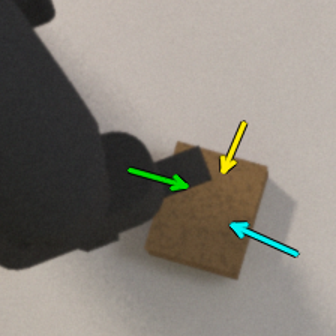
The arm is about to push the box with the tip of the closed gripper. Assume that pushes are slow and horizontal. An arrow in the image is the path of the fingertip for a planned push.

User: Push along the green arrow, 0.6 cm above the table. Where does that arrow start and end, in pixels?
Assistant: From [130, 170] to [185, 185]

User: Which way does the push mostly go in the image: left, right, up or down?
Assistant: right

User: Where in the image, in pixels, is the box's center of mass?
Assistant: [207, 211]

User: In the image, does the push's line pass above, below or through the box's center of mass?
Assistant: Above it

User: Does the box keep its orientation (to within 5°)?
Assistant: No.
